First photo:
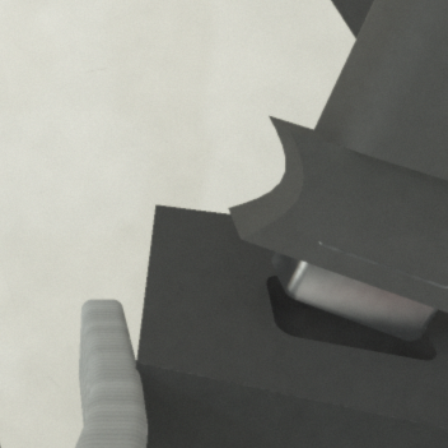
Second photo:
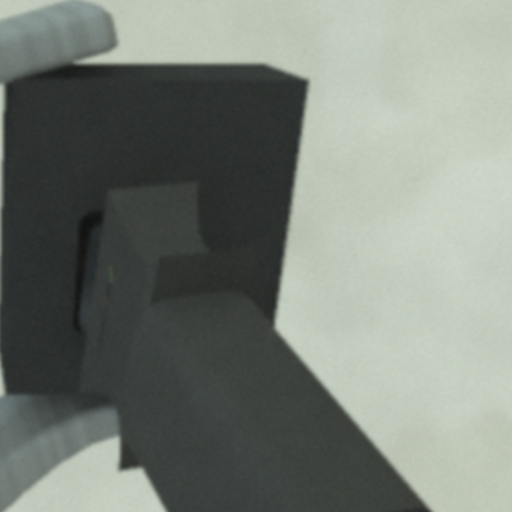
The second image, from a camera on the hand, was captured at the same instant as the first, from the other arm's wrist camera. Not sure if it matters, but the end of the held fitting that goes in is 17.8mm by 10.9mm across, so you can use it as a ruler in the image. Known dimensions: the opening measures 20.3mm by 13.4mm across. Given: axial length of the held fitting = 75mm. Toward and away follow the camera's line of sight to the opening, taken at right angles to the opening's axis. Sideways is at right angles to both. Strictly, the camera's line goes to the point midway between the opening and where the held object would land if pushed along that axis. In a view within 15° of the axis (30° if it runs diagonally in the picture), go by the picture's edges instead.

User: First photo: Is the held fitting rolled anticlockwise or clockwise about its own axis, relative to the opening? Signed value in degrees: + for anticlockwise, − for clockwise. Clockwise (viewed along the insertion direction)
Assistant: 0

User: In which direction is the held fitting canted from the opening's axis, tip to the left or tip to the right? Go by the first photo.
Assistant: Left

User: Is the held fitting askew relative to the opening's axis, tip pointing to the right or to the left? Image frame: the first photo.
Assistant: Left

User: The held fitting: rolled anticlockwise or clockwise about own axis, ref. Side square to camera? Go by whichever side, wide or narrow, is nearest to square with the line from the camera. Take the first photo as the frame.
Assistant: Anticlockwise

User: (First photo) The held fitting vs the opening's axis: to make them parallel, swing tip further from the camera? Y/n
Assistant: Yes

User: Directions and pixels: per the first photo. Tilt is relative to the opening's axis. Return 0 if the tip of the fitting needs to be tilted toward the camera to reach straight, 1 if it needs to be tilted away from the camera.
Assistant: 1

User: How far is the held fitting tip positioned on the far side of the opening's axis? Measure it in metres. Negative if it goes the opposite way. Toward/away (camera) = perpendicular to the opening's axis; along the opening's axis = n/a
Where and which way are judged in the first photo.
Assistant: -0.0017

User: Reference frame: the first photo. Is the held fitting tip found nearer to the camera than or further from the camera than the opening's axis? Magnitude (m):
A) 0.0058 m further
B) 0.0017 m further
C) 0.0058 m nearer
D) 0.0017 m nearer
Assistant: D
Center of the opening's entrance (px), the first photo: (343, 313)
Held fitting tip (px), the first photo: (336, 300)
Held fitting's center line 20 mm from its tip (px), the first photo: (403, 176)
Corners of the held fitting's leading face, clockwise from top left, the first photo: (270, 263), (381, 303), (416, 344), (287, 296)
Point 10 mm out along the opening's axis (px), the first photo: (361, 259)
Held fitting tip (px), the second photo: (118, 271)
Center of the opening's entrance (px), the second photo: (120, 275)
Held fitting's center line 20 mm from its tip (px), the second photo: (176, 357)
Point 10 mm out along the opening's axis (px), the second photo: (134, 300)
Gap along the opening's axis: 0.0031 m
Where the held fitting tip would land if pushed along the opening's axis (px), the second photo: (114, 264)
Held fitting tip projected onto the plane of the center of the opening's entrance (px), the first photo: (331, 316)

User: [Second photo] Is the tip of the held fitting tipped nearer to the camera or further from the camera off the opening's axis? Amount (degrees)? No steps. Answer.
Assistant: 19° nearer

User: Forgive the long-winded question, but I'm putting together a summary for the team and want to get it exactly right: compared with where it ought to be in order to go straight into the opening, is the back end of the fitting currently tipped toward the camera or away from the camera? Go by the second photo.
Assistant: Away
